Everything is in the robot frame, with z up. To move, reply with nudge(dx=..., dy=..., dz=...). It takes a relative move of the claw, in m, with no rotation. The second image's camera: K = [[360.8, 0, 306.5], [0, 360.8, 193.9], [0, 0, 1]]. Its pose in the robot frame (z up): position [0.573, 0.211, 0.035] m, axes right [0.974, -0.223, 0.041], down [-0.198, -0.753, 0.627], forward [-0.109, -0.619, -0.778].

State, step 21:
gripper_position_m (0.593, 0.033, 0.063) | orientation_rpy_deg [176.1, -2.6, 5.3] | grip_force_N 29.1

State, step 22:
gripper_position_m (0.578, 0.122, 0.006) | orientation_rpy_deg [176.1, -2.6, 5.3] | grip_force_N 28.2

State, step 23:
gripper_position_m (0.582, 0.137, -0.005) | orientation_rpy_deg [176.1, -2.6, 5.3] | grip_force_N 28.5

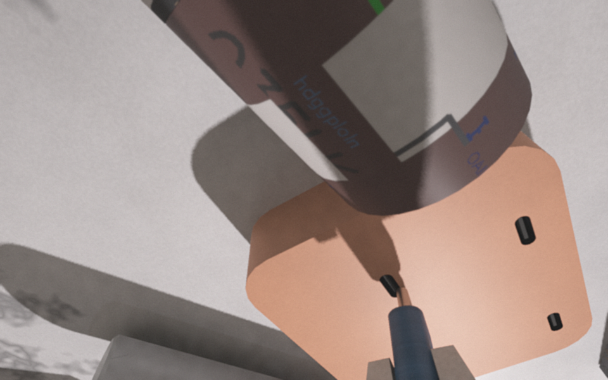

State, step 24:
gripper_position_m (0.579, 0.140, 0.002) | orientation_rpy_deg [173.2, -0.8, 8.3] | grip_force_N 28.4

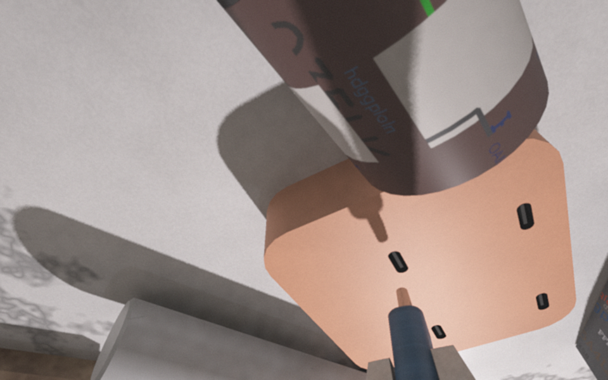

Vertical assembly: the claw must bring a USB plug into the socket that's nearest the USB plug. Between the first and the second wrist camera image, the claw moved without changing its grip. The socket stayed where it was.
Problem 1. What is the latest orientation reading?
[173.2, -0.8, 8.3]

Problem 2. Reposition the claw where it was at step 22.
nudge(dx=-0.001, dy=-0.018, dz=0.004)

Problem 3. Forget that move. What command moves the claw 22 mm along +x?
nudge(dx=0.022, dy=0.000, dz=0.000)
